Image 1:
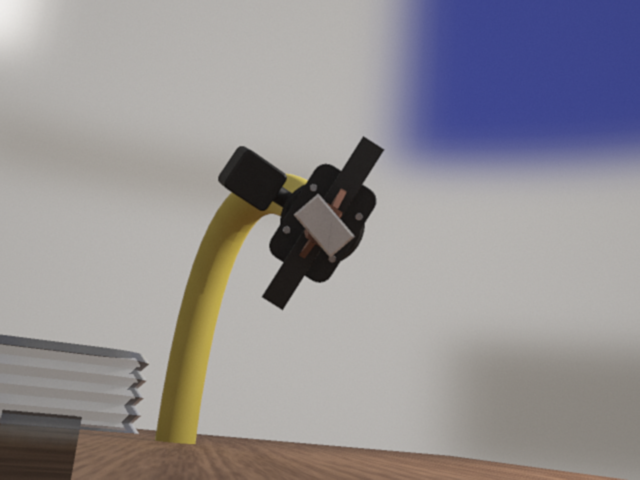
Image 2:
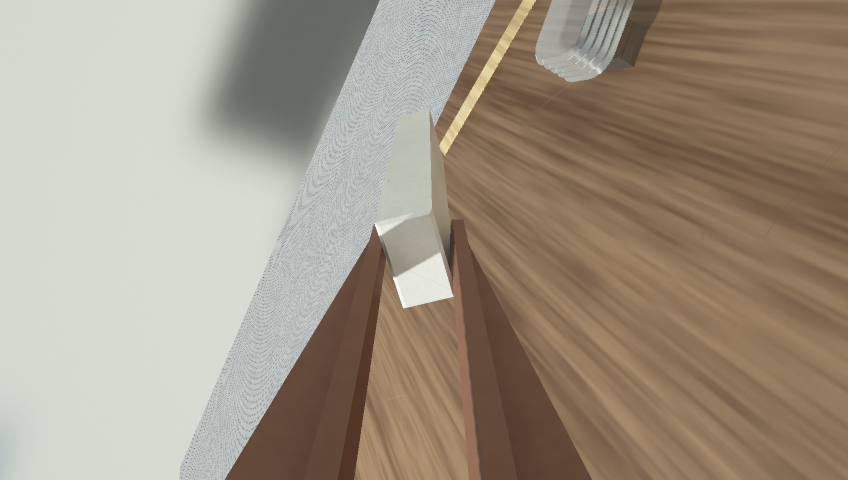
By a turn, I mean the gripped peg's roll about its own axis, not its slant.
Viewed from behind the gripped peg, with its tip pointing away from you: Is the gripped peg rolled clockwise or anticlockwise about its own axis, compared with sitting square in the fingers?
anticlockwise
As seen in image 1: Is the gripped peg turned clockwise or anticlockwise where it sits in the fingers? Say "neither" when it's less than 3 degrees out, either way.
clockwise
